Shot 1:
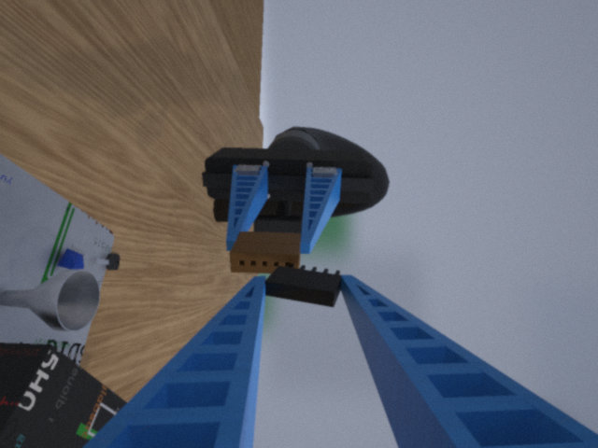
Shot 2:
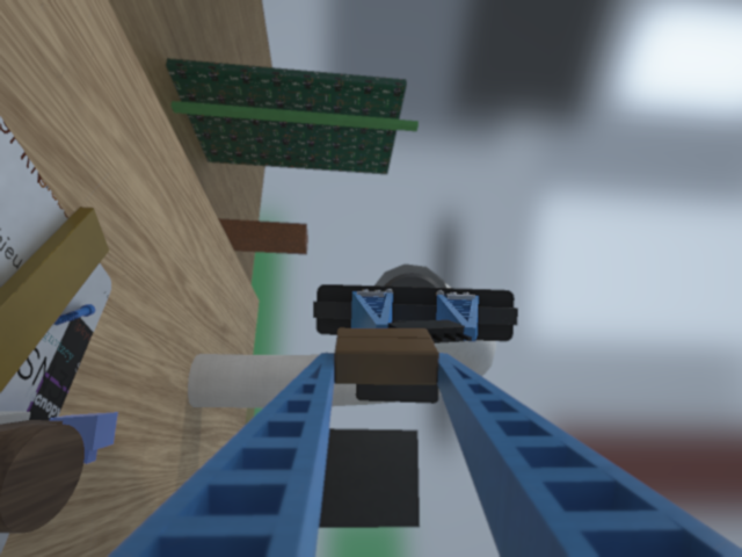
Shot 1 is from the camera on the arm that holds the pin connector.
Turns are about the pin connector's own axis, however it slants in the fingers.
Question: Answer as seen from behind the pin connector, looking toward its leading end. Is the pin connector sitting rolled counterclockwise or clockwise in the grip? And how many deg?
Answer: clockwise, 2°
